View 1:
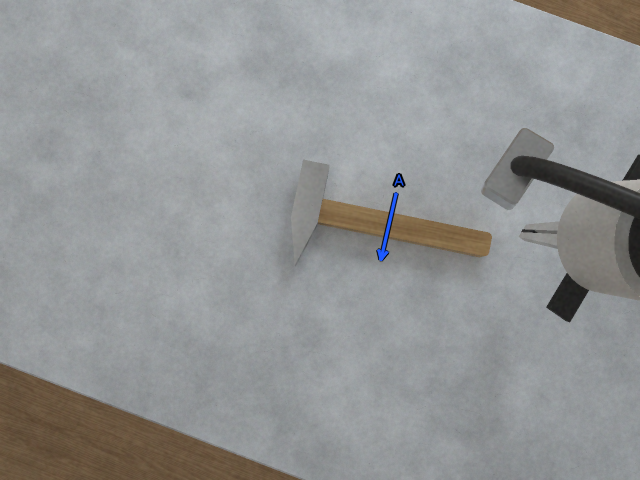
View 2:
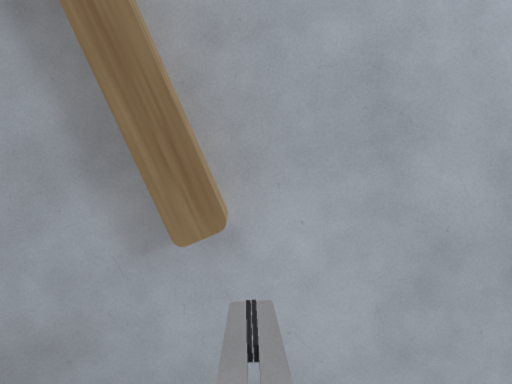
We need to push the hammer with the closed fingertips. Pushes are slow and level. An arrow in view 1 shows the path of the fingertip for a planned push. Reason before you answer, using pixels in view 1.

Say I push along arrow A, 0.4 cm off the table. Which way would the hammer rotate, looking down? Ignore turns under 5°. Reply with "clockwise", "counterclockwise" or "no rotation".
Center of mass: [317, 207]
Path: [395, 194] to [381, 259]
Looking along the push, its line passes 7.2 cm left of the center of mass.
Pushing on the left turns it clockwise.
Answer: clockwise
